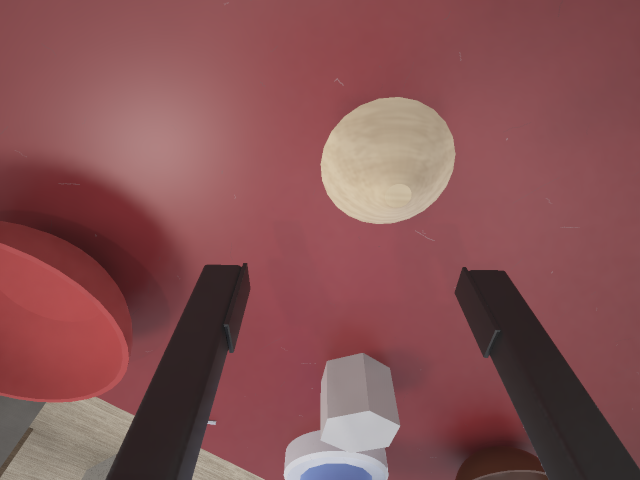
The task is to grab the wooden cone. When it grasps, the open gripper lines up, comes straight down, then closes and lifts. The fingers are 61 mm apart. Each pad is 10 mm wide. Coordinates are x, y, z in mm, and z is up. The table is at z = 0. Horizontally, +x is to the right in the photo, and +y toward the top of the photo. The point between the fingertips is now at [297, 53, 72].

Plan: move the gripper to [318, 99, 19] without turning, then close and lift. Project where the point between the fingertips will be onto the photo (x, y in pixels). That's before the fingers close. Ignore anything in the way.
[411, 74]

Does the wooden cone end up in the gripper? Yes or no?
No
